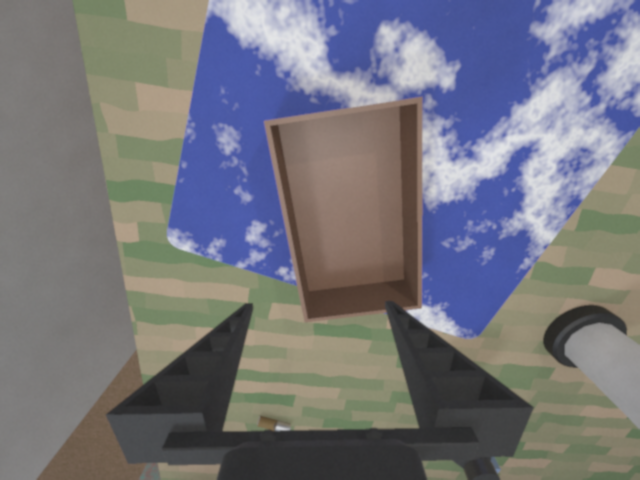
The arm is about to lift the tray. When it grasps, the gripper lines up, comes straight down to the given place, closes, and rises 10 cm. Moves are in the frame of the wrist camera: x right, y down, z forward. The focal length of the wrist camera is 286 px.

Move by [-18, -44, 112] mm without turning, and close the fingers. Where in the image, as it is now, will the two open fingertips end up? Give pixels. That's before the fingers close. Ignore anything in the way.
[261, 235] and [340, 234]

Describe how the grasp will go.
It's held firmly, and lifts cleanly.
